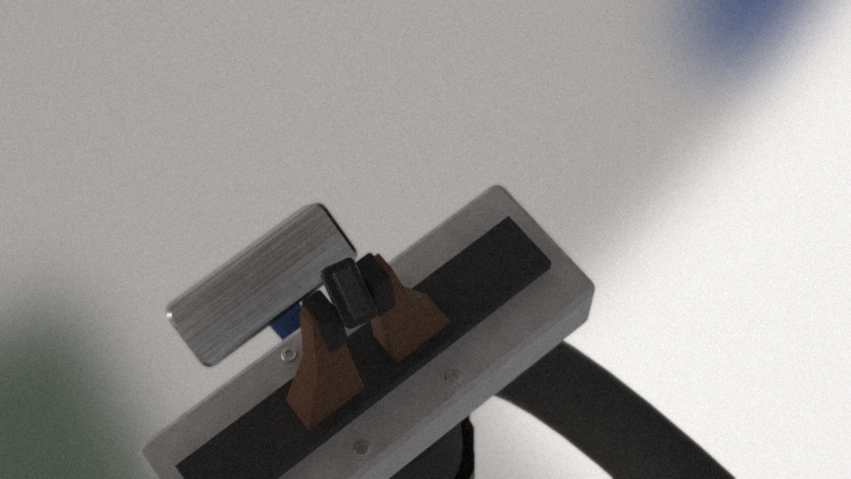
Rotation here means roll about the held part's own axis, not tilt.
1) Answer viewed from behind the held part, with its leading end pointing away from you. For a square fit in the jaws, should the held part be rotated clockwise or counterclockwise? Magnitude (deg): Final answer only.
Clockwise, 12 degrees

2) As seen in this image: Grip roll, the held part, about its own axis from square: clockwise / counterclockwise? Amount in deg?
Clockwise, 12 degrees

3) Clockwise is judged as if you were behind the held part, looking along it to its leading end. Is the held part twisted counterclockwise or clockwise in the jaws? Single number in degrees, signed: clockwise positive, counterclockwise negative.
-12
